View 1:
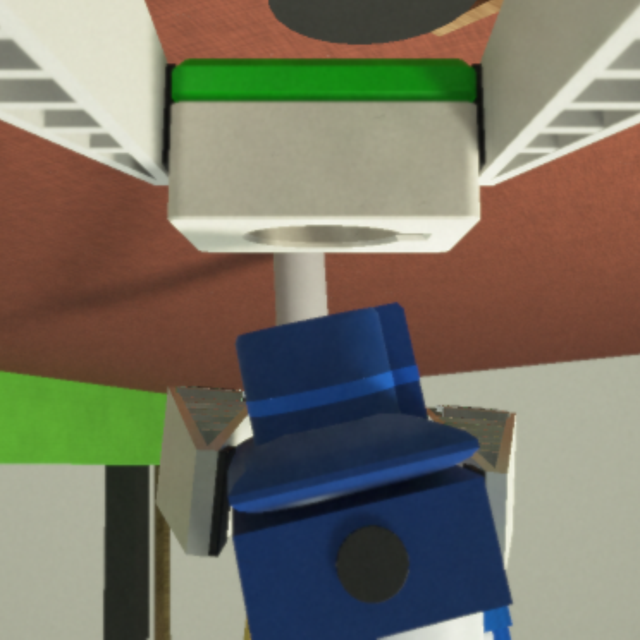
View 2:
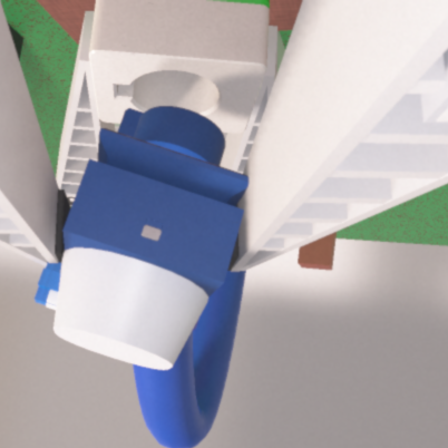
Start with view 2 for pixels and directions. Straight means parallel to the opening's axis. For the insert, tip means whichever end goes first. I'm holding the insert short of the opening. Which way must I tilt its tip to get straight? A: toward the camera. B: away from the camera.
A

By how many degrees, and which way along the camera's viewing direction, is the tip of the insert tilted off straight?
2° away from the camera

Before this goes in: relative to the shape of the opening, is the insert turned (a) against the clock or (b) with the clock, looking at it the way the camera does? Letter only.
b

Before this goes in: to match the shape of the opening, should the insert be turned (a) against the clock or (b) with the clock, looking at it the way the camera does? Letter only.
a

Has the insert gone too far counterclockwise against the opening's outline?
No

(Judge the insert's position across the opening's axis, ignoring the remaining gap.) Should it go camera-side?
No.

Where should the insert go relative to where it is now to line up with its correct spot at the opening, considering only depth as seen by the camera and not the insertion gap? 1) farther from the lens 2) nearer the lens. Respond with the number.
1

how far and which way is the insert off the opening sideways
3.0 mm right

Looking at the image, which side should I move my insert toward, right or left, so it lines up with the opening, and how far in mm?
Left, 3.0 mm

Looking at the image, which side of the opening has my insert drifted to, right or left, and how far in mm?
Right, 3.0 mm

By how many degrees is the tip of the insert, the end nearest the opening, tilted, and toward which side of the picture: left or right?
12° to the right

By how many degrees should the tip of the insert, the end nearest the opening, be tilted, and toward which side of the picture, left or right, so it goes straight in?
12° to the left
